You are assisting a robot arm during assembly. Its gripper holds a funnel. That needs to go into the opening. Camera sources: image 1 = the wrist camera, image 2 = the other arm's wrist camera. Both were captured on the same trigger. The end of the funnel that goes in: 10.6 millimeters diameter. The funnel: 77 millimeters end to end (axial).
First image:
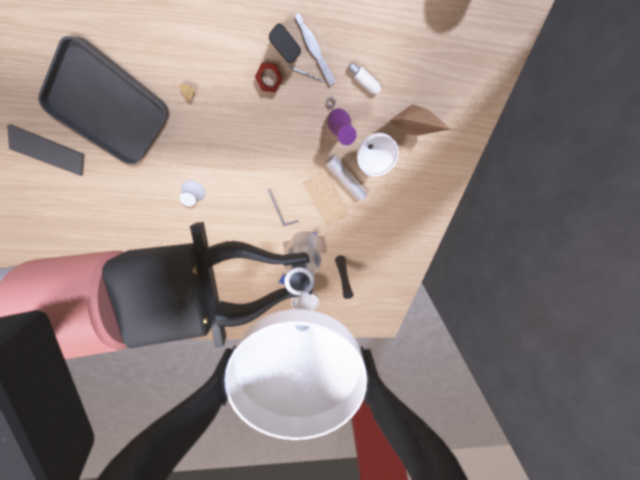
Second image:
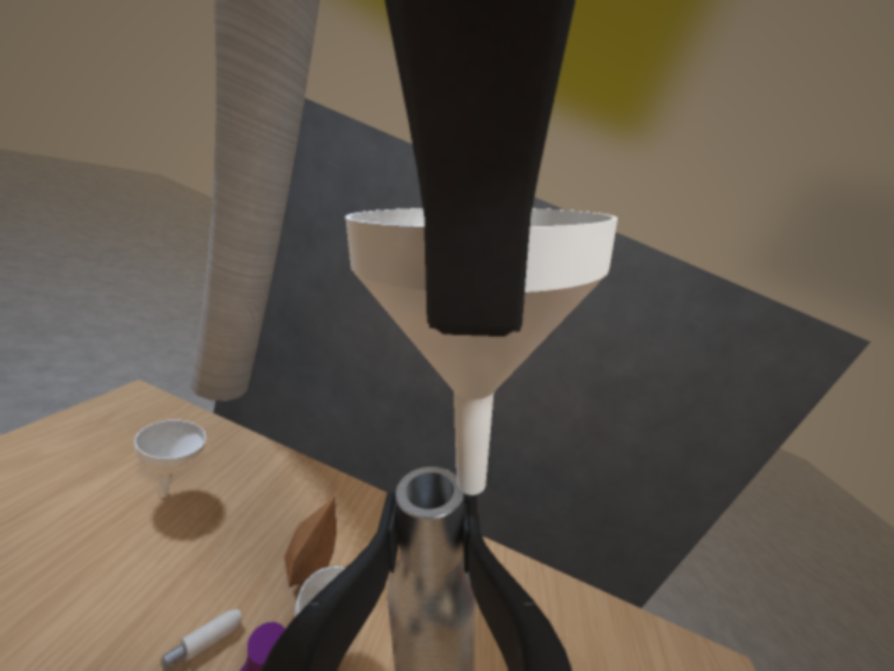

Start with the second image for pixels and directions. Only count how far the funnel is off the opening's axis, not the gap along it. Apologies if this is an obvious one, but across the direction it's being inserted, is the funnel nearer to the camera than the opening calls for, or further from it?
further
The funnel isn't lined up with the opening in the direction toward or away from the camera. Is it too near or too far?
Too far
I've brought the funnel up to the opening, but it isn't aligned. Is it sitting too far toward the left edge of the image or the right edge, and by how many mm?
The right edge, 12.3 mm
